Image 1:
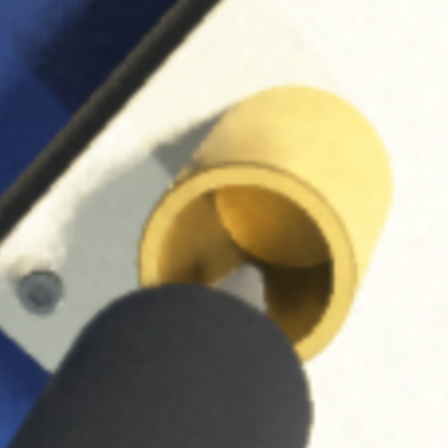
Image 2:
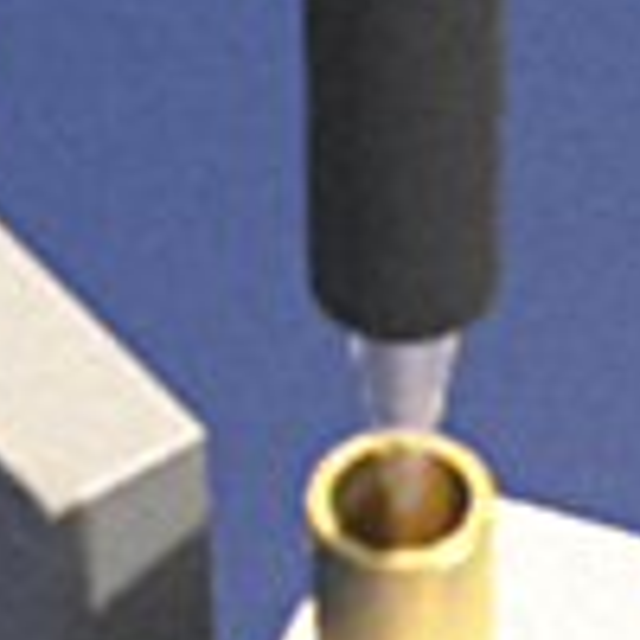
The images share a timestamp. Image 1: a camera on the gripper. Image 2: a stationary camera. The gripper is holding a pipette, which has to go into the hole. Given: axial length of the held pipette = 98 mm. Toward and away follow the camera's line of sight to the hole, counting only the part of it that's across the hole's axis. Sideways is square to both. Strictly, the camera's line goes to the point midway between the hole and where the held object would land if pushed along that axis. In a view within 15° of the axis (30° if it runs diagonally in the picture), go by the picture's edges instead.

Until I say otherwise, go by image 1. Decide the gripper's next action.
It's lined up and straight, so push it straight in.
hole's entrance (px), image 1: (246, 272)
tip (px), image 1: (247, 279)
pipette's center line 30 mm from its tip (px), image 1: (190, 398)
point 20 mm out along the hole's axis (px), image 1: (209, 337)
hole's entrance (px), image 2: (400, 498)
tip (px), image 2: (403, 501)
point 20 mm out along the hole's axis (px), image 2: (397, 351)
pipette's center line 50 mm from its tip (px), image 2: (403, 131)
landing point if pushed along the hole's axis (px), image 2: (403, 502)
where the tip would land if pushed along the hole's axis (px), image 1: (247, 279)
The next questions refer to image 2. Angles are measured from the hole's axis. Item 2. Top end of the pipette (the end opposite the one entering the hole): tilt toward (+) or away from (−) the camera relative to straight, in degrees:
1.9°
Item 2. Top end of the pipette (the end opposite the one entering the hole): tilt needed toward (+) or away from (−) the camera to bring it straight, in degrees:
-1.9°
